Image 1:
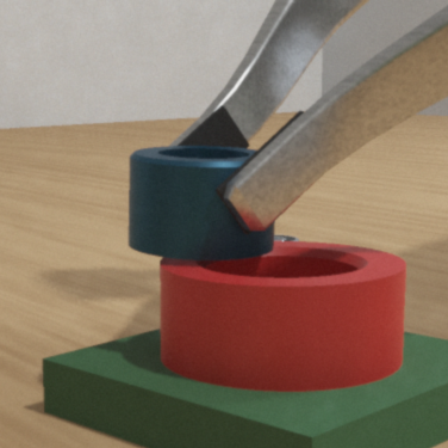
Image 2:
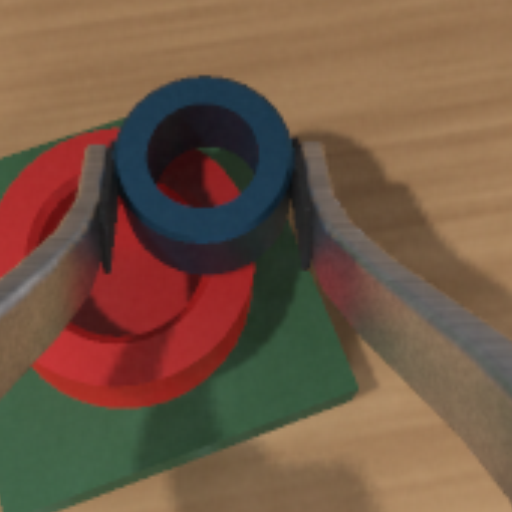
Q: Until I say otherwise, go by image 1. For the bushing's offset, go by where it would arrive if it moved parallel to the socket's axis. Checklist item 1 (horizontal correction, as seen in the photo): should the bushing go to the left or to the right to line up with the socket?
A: Right
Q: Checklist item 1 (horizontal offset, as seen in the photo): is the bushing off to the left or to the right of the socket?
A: Left
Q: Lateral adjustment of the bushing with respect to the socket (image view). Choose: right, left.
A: Right
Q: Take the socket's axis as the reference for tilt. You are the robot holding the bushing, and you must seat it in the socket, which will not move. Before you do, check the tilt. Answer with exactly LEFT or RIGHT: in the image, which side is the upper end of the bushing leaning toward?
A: RIGHT
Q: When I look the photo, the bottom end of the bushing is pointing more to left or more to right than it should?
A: left
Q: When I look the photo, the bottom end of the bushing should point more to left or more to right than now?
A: right
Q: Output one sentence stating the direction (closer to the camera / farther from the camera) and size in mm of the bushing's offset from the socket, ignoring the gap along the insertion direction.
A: The bushing is 8.4 mm farther from the camera.
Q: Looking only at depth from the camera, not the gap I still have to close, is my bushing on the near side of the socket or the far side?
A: It's on the far side.
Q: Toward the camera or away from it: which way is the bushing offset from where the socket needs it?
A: Away
